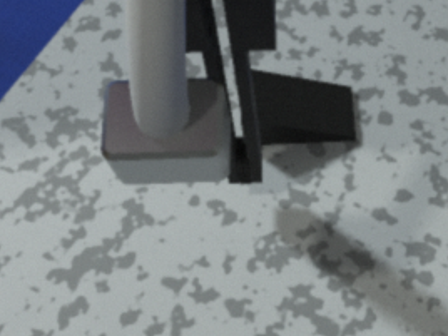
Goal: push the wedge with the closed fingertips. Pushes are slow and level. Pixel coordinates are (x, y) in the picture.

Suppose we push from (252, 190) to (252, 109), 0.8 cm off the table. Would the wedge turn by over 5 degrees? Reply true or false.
true
